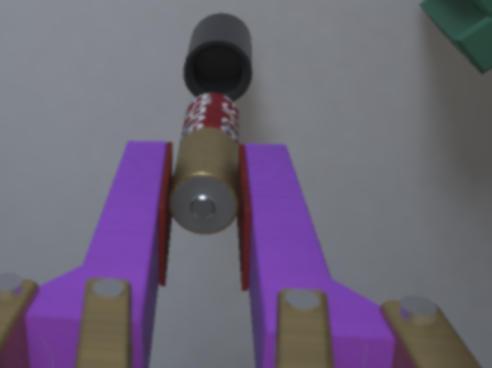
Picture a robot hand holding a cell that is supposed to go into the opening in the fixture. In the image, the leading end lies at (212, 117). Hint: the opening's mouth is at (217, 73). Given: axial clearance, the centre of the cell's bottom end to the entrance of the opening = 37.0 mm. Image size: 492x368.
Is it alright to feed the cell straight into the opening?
Yes. It's lined up and straight, so slide it straight in.
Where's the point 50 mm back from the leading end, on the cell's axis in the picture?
(203, 205)
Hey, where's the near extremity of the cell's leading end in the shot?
(215, 92)
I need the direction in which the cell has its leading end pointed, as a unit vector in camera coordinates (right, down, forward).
[0.20, -0.34, 0.92]
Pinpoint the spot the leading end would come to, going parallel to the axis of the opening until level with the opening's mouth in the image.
(217, 74)
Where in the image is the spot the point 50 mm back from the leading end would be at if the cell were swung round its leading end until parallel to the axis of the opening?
(202, 206)
